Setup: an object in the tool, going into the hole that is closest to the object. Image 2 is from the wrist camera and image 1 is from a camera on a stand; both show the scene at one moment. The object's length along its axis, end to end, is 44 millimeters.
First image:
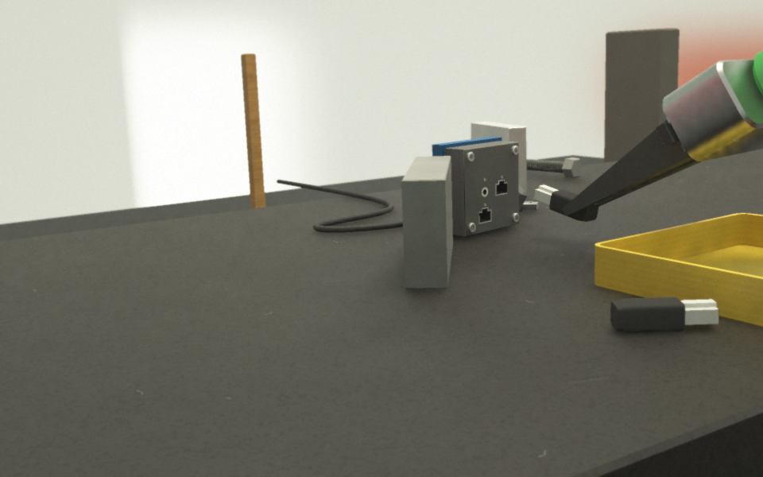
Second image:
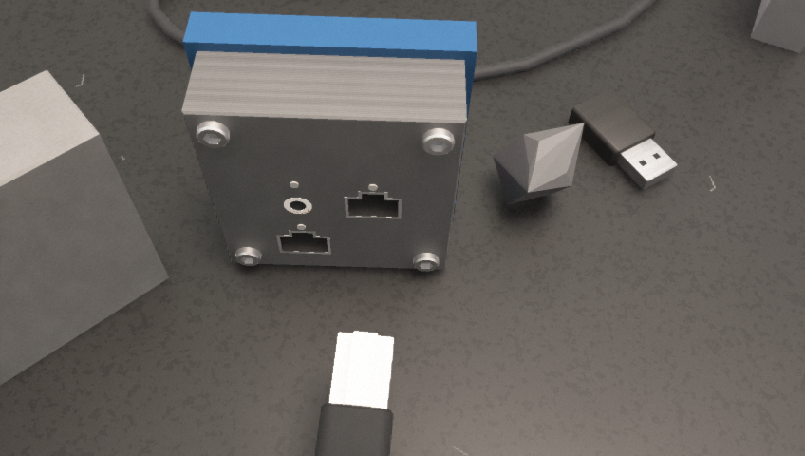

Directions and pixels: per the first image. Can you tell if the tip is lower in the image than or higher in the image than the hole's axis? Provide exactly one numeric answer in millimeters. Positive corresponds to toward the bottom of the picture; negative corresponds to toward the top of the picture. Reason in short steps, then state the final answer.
Tip at (540, 192), hole at (501, 188)
Gap along the axis ≈ 33.7 mm
Pushed straight in, it lands at (501, 188)
Its miss has a component of 0.0 px toward the bottom of the picture
Scale that way ≈ 1.43 px/mm
Offset = 0.0 / 1.43 = 0.0 mm
Answer: 0.0
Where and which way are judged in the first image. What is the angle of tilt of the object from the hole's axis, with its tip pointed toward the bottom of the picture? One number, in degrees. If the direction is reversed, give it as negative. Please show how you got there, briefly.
Tip at (540, 192)
30 mm back along its center line: (574, 206)
If it were straight, that would be at (577, 196)
The difference has a component of 9.5 px toward the bottom of the picture
At about 1.54 px/mm, that's 9.5 / 1.54 = 6.2 mm
Its rear end leans asin(6.2 / 30) = 12° that way, so its tip points toward the top of the picture
Answer: -12
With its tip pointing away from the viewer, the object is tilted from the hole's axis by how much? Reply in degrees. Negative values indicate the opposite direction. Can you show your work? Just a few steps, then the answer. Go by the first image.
Tip at (540, 192)
30 mm back along its center line: (574, 206)
If it were straight, that would be at (577, 196)
The difference has a component of 0.8 px toward the viewer
At about 0.9 px/mm, that's 0.8 / 0.9 = 0.9 mm
Its rear end leans asin(0.9 / 30) = 2° that way, so its tip points away from the viewer
Answer: 2
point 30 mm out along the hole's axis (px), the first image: (535, 192)
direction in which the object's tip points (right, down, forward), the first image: [-0.61, -0.32, 0.72]
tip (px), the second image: (366, 338)
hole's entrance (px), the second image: (373, 208)
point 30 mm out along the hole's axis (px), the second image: (367, 322)
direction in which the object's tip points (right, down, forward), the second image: [0.09, -0.92, 0.38]
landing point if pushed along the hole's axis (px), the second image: (373, 208)
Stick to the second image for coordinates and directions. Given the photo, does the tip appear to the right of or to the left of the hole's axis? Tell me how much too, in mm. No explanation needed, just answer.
0.1 mm right
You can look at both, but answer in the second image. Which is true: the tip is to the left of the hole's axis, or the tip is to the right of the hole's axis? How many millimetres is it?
0.1 mm right
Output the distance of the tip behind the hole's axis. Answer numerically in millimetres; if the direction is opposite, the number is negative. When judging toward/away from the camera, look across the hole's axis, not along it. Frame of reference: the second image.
0.0
